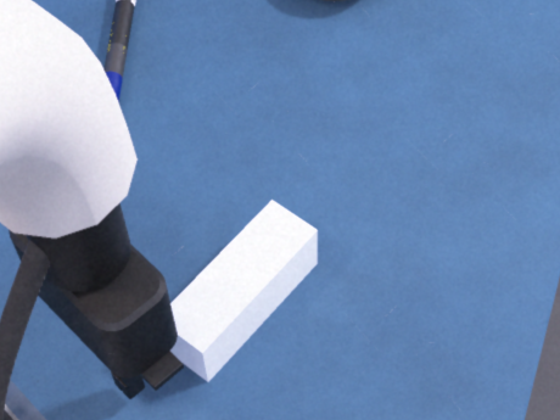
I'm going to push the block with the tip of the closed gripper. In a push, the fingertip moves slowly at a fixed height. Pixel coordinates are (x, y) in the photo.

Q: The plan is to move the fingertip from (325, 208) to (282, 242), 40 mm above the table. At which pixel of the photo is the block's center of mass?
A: (240, 289)

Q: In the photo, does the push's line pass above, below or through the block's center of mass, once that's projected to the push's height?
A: Through it

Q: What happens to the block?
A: It slides along with almost no turn.
